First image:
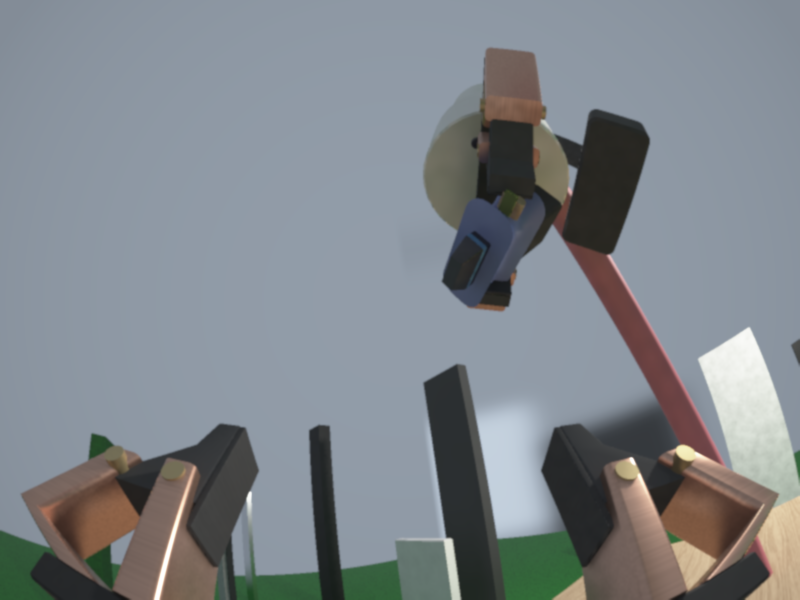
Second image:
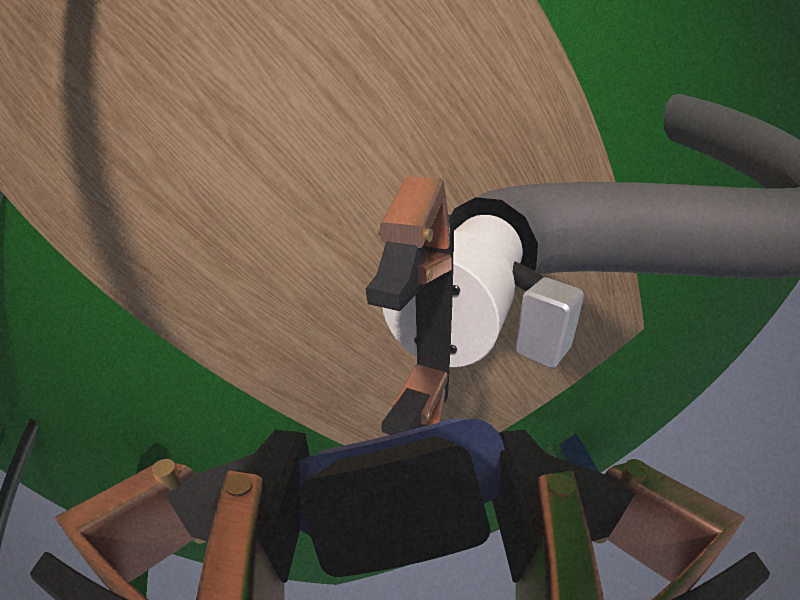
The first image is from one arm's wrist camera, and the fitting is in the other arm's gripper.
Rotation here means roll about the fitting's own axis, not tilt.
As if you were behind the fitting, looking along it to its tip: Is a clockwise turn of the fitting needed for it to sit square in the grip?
yes
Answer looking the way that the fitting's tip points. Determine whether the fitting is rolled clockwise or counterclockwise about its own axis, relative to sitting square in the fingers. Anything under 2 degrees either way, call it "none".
counterclockwise
